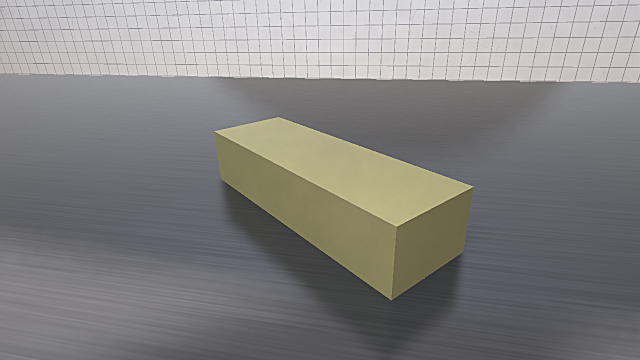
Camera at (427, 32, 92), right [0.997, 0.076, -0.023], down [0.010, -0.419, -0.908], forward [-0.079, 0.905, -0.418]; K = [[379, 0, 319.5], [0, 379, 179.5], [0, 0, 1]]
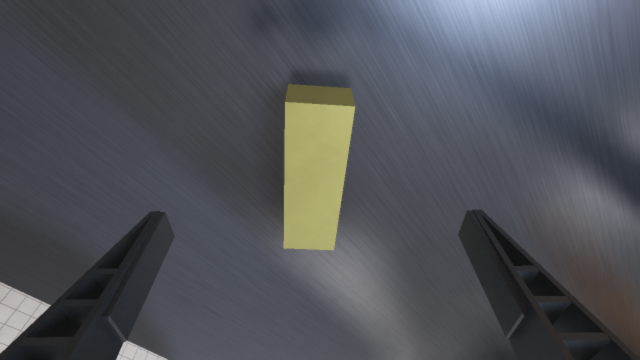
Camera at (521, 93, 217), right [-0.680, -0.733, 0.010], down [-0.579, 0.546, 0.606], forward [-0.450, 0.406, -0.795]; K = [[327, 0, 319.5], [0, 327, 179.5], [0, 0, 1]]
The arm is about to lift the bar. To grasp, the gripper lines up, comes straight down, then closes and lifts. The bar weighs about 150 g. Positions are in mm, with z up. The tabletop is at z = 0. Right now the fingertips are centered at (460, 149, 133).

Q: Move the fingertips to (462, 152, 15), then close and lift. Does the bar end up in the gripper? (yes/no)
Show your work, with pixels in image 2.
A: Open fingertips: (230, 92) and (391, 92)
Their height above the table: 15 mm
Way in: clear.
The fingers overlap it by 14 mm from their tips.
Width at the pads: 42 mm
Once gripped, the pads press on it head-on.
Weight: about 150 g
Center of mass: (313, 176), 66 mm horizontally from the middle of where it's gripped
The pads can hold that.
Answer: yes

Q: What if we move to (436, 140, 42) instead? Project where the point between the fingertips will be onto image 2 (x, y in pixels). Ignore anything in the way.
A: (355, 127)

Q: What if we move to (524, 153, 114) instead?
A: (172, 85)

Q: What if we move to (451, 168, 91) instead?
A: (301, 192)

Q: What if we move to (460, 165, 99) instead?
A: (292, 187)

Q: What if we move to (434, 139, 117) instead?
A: (376, 217)

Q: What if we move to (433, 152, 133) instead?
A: (358, 262)

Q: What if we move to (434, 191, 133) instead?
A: (288, 299)

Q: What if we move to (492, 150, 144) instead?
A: (240, 195)
